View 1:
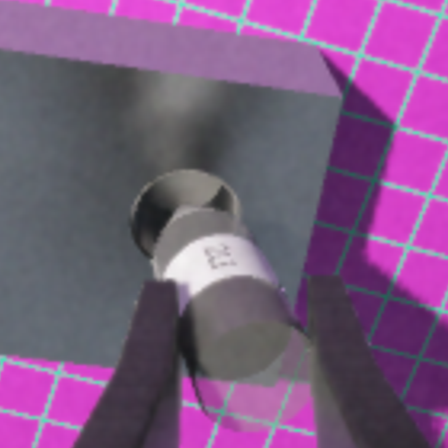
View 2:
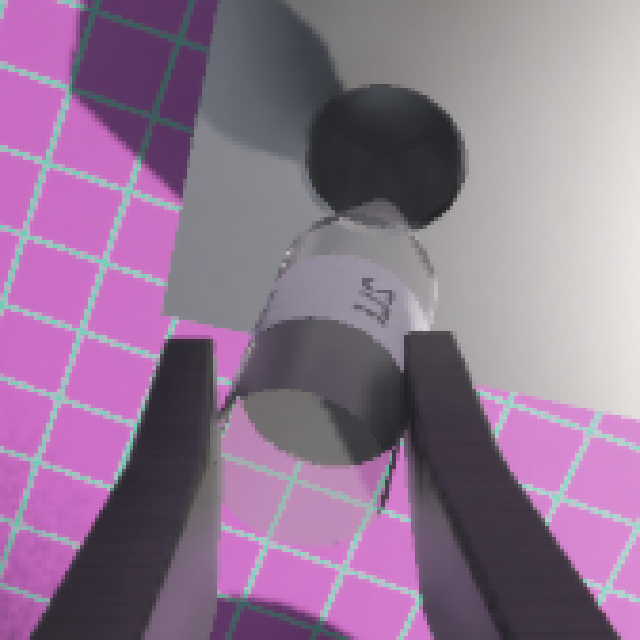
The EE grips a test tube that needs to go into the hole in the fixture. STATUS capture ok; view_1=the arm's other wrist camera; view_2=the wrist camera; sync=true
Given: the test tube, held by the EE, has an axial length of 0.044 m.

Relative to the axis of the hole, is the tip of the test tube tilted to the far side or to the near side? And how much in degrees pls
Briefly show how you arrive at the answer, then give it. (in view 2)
If it were straight, the test tube would be seen about 28° from end-on
It's seen about 30° from end-on
Its back end leans 30 - 28 = 2° to the far side, so its tip points to the near side
Answer: Near side, 2°

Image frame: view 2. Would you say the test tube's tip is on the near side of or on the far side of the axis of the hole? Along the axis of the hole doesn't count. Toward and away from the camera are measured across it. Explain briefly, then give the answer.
View 2: tip at (382, 216), hole at (382, 161)
View 1: tip at (186, 214), hole at (186, 221)
Let g be the gap along the axis, d the offset away from view 2's camera, and s the offset to the right in view 2
s ≈ 0.4 mm
In view 2 it looks 5.7 mm out along the axis: 0.44 g + 0.9 d = 5.7
In view 1 it looks -0.9 mm out along the axis: 0.47 g - 0.87 d - 0.13 s = -0.9
Solving: g = 5.2 mm, d = 3.8 mm
Answer: Far side
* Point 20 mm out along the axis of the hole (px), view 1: (195, 286)
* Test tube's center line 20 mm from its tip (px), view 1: (214, 279)
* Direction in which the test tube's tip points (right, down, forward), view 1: [-0.17, -0.30, 0.94]
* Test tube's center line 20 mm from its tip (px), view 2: (348, 316)
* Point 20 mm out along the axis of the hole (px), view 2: (375, 252)
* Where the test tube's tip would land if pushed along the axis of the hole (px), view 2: (383, 193)
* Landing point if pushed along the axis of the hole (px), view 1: (184, 199)

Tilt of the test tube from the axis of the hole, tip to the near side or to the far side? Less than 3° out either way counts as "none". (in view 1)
none
